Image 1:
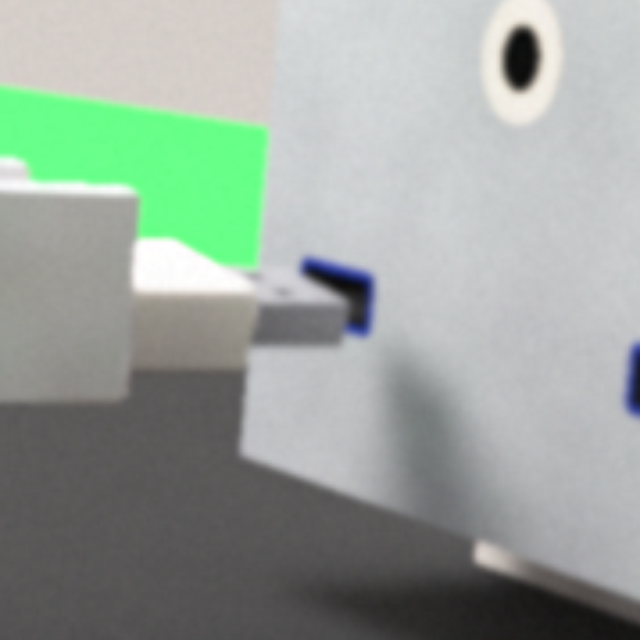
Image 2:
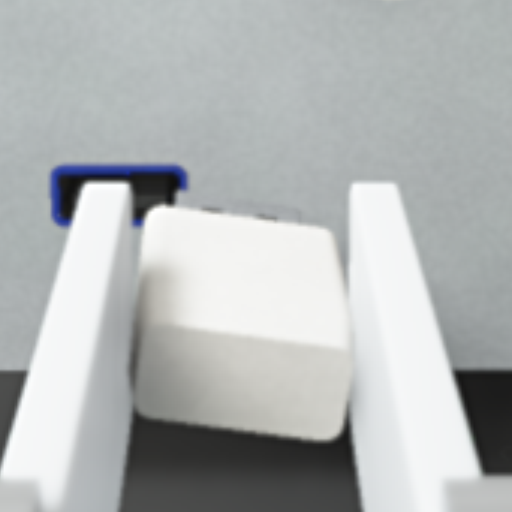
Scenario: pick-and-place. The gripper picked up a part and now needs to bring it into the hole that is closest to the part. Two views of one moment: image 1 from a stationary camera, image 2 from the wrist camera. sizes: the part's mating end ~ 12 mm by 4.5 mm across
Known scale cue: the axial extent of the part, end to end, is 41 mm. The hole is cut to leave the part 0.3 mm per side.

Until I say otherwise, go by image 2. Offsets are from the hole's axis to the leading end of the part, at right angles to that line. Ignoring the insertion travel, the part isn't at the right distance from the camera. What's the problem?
It's too close to the camera.

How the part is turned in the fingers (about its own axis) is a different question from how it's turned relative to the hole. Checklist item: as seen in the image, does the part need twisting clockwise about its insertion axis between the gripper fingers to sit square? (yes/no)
No

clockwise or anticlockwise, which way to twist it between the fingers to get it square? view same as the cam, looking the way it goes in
anticlockwise

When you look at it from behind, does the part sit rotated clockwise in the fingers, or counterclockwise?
clockwise

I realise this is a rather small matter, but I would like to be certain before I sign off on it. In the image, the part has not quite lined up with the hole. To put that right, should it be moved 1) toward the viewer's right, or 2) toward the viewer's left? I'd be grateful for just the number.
2

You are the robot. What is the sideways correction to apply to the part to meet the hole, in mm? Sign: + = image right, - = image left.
-11.8 mm

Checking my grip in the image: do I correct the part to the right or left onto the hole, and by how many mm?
Left, 11.8 mm

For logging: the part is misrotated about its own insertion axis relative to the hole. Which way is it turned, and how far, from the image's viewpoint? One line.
clockwise 9 degrees

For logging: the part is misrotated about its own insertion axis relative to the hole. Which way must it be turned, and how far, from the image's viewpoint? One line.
counterclockwise 9 degrees
